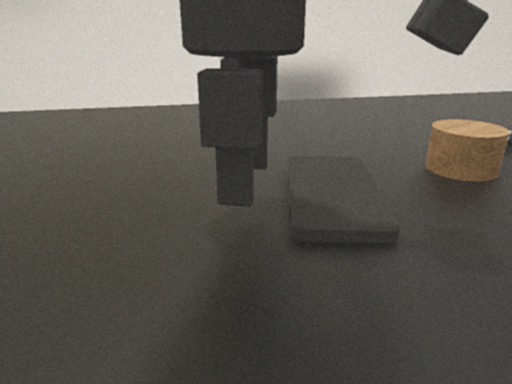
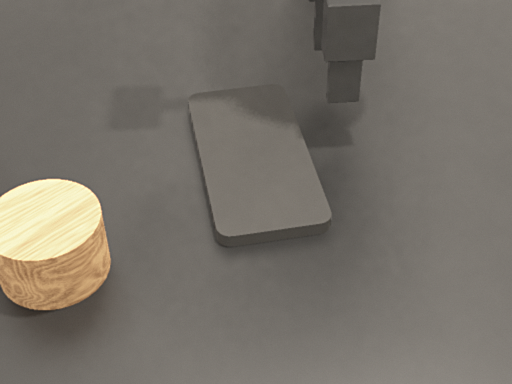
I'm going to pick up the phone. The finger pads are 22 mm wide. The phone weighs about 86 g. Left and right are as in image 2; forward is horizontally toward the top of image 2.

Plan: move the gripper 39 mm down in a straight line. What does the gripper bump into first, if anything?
The table
